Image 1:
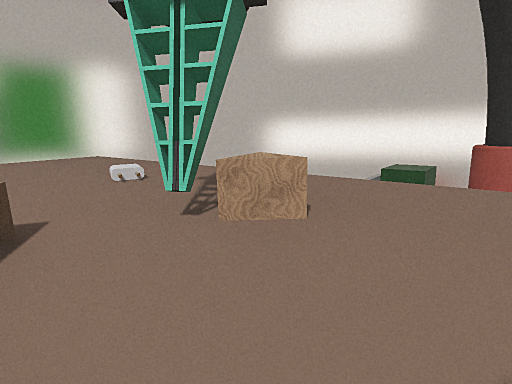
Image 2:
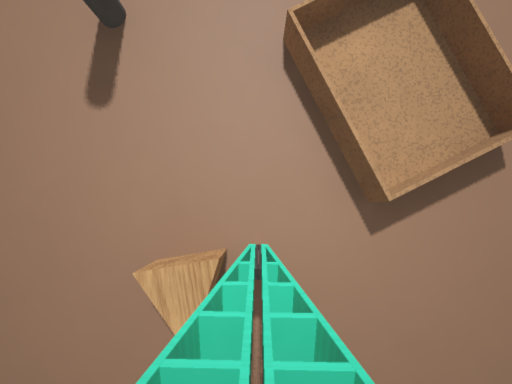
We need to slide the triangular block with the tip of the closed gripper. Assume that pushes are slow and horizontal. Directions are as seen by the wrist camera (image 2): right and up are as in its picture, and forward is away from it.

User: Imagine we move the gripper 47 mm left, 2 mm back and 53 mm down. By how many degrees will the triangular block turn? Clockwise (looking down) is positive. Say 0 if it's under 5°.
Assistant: 19
